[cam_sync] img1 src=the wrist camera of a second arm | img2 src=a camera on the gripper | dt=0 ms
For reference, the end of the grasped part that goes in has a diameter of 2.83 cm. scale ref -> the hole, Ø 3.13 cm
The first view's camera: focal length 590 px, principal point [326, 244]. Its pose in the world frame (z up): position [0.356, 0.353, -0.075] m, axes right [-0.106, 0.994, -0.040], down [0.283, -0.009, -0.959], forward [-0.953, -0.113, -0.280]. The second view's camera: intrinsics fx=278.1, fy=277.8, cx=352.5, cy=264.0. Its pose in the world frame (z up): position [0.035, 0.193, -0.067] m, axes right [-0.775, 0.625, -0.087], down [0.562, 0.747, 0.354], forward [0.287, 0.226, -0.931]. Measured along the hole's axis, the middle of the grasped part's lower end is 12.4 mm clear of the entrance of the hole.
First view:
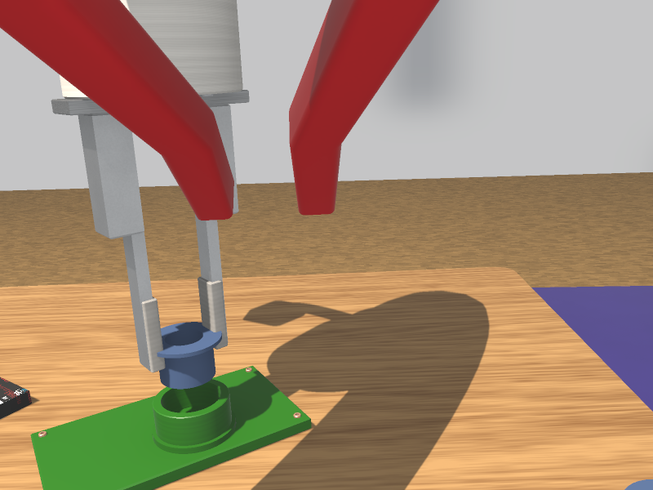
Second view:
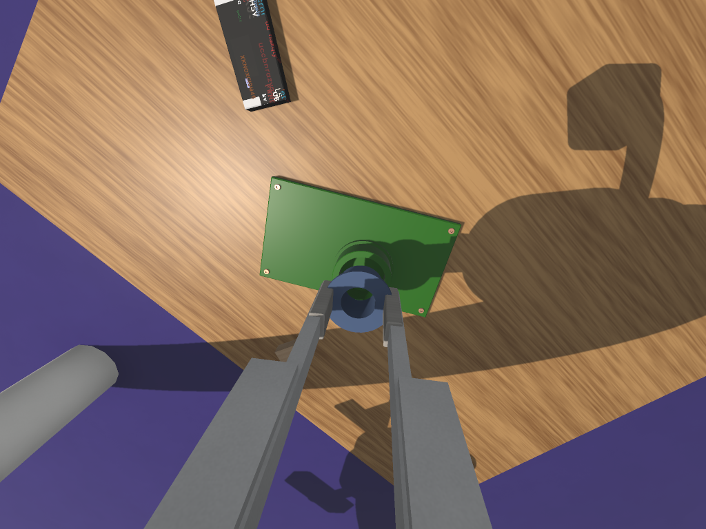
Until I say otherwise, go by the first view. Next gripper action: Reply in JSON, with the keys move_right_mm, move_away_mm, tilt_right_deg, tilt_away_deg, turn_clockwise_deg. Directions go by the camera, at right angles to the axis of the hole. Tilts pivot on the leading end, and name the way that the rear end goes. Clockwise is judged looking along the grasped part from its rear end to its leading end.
{"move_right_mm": 0.2, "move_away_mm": -0.6, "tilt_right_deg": 0, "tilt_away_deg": 0, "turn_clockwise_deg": 0}
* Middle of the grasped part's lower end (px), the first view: [188, 374]
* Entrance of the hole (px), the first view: [191, 396]
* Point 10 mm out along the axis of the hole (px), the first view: [189, 379]
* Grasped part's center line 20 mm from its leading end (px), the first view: [184, 339]
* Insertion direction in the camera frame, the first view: [0.04, 0.96, 0.28]
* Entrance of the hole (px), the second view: [361, 279]
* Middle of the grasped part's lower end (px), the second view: [360, 286]
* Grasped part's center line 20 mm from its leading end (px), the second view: [358, 302]
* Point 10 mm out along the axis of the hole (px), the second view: [360, 285]
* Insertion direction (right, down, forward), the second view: [0.09, -0.35, 0.93]
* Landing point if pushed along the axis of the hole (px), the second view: [361, 278]
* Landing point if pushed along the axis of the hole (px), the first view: [190, 396]
